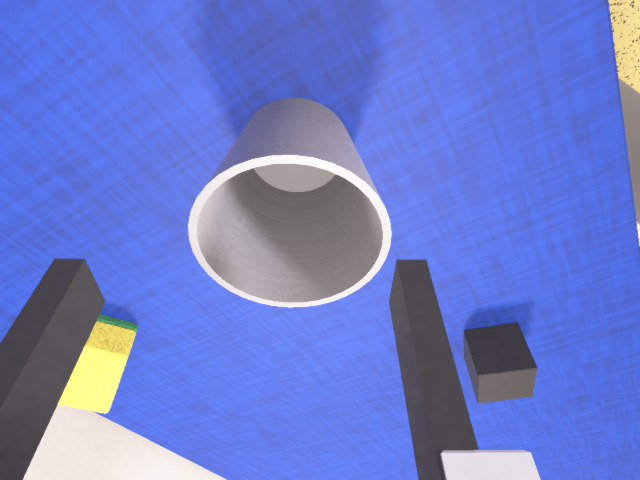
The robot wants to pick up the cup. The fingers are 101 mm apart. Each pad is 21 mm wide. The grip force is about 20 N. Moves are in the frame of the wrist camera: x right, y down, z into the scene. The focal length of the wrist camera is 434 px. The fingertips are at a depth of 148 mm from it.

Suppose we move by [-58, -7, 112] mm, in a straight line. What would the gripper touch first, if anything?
The cup

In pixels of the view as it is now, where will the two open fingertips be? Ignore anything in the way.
[96, 250] and [265, 251]
